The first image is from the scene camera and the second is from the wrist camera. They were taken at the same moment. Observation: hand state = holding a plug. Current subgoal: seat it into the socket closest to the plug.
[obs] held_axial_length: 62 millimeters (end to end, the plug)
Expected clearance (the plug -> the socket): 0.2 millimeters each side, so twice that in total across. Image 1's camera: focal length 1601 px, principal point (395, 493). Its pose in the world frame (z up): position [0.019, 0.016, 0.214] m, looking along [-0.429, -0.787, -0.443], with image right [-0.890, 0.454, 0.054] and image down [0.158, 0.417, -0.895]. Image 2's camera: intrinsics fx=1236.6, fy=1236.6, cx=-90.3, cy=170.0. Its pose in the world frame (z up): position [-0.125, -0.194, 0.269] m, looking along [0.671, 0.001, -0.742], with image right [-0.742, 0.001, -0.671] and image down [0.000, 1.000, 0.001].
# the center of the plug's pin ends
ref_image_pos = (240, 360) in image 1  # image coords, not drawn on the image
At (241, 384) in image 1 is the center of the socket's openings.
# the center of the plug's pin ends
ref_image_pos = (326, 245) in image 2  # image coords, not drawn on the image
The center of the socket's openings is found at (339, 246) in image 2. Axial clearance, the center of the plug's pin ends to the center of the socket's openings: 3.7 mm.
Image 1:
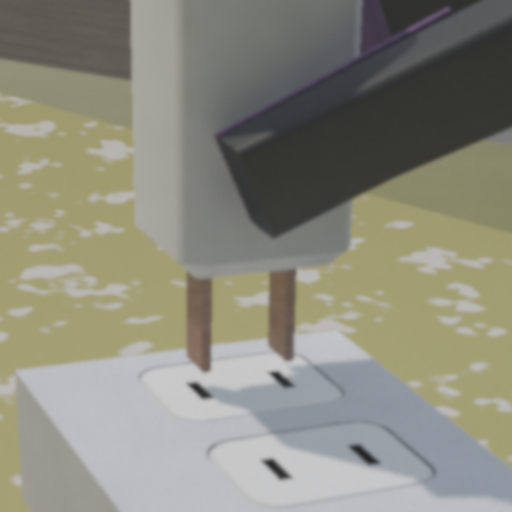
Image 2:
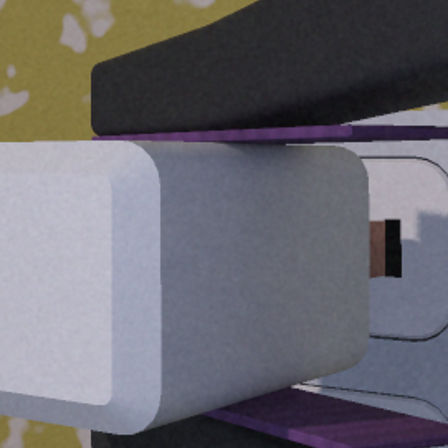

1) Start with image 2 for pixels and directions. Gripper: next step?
It's lined up and straight, so push it straight in.
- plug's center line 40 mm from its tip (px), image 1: (243, 81)
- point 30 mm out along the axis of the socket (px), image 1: (243, 182)
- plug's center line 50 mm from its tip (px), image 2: (87, 273)
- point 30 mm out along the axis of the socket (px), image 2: (218, 259)
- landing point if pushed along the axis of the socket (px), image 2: (339, 244)
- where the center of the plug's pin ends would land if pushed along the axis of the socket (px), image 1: (240, 384)
